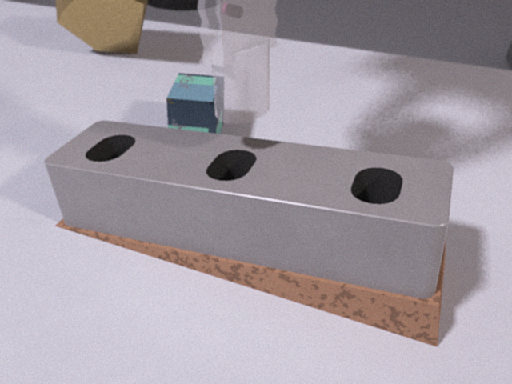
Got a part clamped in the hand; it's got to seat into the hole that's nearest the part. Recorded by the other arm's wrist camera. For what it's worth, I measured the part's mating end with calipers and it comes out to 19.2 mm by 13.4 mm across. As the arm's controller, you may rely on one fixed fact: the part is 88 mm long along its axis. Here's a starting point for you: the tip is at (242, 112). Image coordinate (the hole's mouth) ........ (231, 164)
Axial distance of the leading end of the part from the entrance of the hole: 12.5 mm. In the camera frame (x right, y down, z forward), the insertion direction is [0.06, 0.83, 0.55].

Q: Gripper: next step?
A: Swing the part's tail end 2.5° left, pivoting on its tip. Twist it 21.2° counterclockwise, as seen from its tail end. Shift the part 5.1 mm left and 11.0 mm towards the camera. Then guide it straight in.
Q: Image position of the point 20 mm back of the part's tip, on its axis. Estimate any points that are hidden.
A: (240, 52)
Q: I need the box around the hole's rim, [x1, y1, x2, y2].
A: [206, 149, 256, 180]
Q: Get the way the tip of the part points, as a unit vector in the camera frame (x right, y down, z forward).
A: [0.02, 0.82, 0.57]
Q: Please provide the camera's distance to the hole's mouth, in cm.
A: 16.0 cm
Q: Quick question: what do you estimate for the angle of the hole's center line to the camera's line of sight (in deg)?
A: 59.7
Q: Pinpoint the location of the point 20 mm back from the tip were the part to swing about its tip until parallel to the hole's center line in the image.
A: (237, 52)
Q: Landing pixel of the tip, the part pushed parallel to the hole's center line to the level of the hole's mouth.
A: (245, 146)
